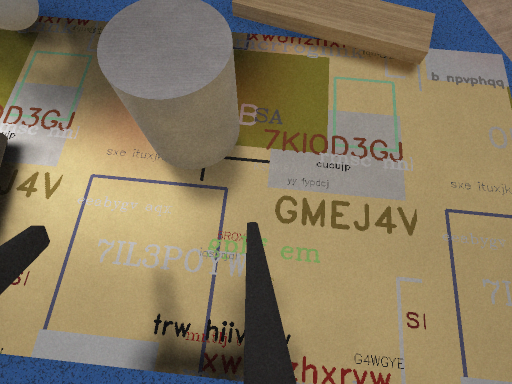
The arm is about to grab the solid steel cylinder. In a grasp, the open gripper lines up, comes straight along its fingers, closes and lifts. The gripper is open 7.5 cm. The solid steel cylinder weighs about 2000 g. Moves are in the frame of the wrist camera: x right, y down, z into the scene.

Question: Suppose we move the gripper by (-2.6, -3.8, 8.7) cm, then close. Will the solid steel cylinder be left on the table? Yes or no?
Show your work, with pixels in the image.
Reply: Open fingertips: (99, 158) and (212, 157)
Their height above the table: 0.8 cm
Way in: a finger hits the solid steel cylinder at (212, 154).
Answer: Yes

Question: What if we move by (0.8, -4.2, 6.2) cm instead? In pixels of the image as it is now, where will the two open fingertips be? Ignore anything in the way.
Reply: (136, 146) and (264, 145)

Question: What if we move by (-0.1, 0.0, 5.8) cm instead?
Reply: (116, 219) and (248, 217)
